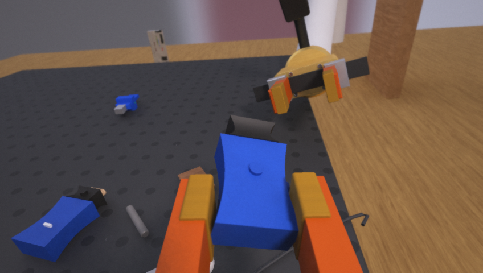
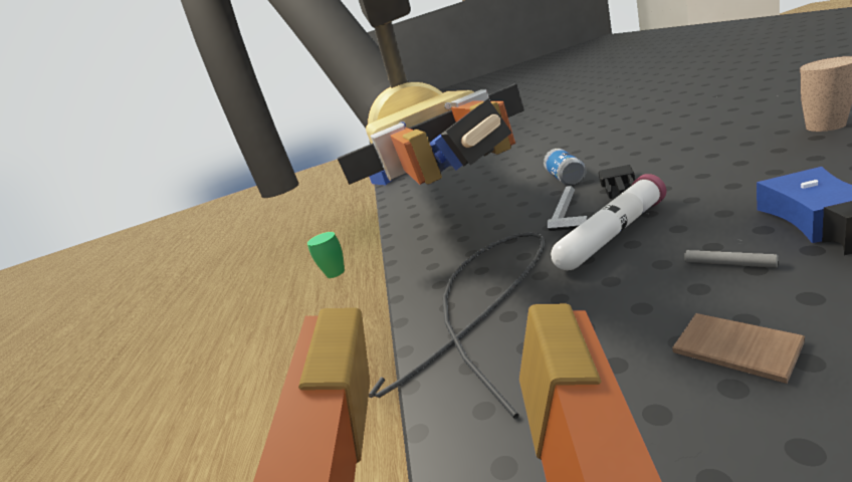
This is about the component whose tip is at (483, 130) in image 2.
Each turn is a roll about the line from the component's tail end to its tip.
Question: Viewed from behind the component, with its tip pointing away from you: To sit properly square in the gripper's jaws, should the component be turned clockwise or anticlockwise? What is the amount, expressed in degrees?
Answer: 15 degrees anticlockwise
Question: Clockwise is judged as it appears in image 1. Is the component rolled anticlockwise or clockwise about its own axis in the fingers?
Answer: Clockwise
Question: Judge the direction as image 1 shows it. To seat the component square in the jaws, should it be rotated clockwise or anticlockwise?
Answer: Anticlockwise
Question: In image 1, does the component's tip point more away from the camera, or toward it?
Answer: Away
